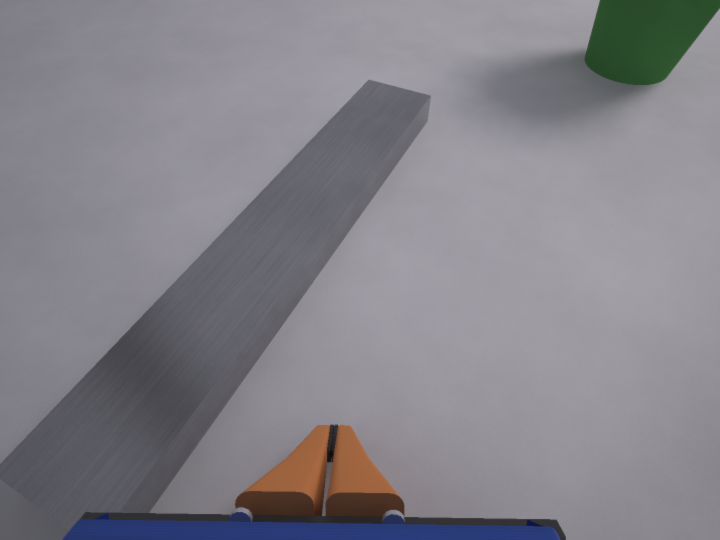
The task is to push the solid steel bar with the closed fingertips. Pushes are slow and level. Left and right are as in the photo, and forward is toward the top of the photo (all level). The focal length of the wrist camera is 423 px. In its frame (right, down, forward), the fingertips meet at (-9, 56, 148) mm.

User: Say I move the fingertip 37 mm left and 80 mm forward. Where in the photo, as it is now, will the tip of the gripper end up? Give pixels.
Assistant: (261, 253)

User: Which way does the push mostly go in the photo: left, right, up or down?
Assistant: up

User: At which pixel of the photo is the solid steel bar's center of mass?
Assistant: (287, 234)

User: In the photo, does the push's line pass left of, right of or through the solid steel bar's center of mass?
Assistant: Left of it

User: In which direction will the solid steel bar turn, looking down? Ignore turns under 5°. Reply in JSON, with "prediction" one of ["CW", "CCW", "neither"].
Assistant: {"prediction": "CW"}
